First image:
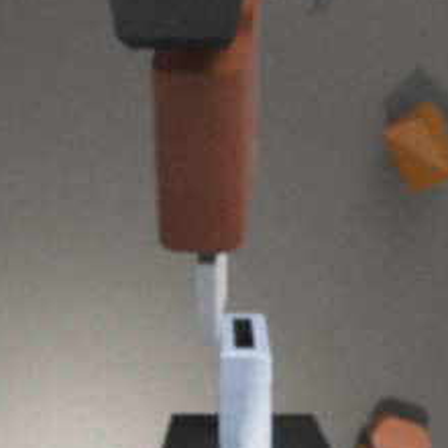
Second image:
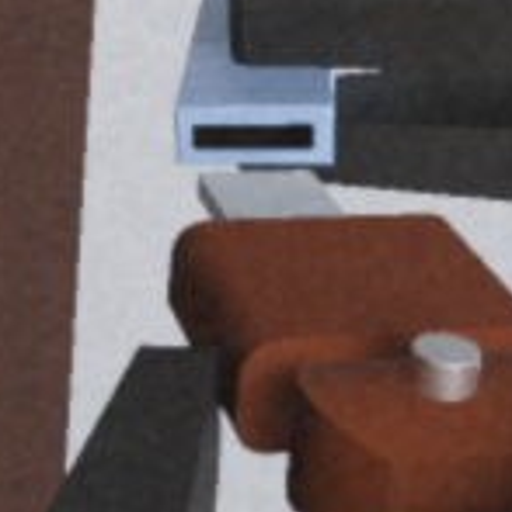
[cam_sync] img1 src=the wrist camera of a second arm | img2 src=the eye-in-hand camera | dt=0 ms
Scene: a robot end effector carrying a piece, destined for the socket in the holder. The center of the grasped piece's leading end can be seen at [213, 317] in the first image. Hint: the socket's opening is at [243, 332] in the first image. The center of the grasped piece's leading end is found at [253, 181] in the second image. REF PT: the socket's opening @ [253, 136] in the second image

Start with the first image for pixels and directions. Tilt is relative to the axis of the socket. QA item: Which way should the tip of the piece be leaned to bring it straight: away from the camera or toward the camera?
The tip should be leaned 19° toward the camera.
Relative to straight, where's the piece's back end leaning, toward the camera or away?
It's leaning toward the camera.
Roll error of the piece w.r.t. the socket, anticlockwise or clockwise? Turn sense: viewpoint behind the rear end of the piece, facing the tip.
Clockwise
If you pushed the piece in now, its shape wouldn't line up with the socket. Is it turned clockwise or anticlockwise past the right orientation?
It's turned clockwise past it.
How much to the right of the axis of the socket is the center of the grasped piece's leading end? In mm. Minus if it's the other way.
-4
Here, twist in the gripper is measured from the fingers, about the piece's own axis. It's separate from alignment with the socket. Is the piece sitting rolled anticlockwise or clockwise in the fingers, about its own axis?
Clockwise
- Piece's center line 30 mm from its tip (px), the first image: [210, 118]
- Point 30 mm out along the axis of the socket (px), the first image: [244, 111]
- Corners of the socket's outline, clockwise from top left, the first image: [231, 317], [251, 317], [256, 348], [233, 348]
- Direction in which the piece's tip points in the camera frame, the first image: [0.02, 0.88, 0.48]
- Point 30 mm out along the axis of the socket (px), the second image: [235, 269]
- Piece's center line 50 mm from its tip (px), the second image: [436, 440]
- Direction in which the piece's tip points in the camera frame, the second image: [-0.31, -0.24, 0.92]
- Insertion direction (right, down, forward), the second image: [0.02, -0.24, 0.97]
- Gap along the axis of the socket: 2 mm
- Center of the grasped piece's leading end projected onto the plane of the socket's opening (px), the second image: [254, 173]
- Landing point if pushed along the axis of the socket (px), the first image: [213, 332]
